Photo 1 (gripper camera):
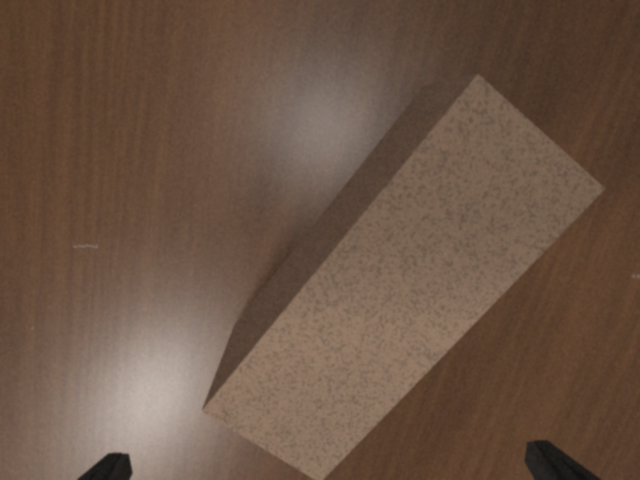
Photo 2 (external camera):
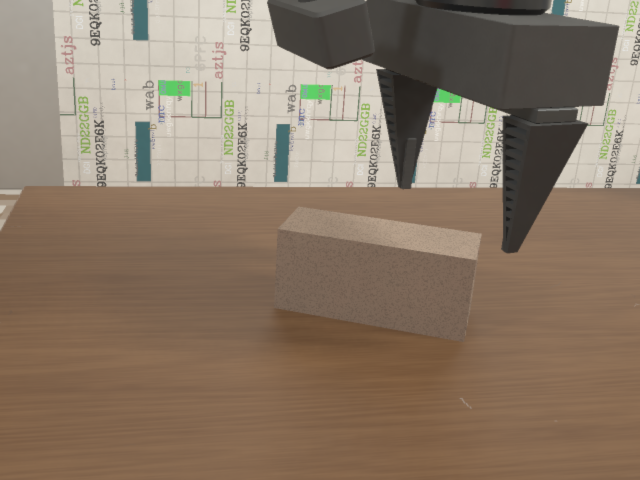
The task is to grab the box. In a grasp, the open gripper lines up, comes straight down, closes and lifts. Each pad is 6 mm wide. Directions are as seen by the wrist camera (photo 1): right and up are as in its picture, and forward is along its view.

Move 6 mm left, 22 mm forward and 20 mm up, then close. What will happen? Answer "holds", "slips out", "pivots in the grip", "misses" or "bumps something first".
holds
